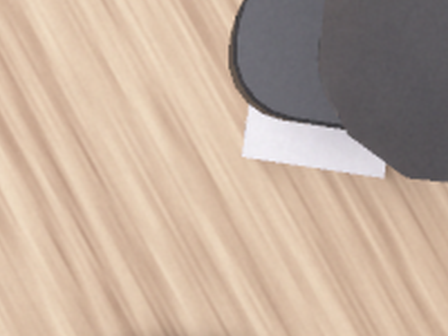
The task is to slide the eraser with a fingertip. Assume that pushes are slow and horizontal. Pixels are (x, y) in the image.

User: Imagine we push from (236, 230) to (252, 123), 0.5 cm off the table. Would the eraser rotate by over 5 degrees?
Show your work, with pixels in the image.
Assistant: In the image, it goes mostly up.
The center of mass is at (315, 138).
The push's line passes left of the center of mass.
Pushing up, left of the center of mass, turns it clockwise.
Answer: Yes
